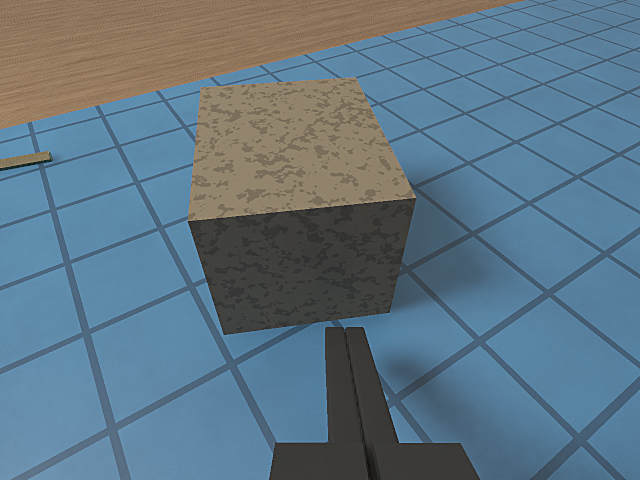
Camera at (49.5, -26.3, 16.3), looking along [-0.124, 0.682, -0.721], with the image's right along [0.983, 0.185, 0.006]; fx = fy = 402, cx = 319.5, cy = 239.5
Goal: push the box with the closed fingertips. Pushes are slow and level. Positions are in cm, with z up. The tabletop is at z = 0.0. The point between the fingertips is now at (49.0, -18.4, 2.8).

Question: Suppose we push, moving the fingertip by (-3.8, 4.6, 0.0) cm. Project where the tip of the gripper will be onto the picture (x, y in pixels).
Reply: (278, 239)

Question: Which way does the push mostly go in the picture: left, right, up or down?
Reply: up

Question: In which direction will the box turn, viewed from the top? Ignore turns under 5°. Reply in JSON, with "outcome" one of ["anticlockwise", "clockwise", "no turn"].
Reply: {"outcome": "clockwise"}

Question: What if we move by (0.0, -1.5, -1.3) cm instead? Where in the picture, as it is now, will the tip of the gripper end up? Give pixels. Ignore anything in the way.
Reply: (337, 390)

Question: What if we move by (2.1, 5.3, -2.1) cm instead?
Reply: (398, 274)

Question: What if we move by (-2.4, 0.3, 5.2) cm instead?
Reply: (275, 227)

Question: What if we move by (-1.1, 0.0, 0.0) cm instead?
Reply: (314, 333)

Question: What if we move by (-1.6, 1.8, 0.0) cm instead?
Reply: (313, 294)

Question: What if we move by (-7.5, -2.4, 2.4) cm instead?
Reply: (102, 325)

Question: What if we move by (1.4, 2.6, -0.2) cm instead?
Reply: (386, 292)
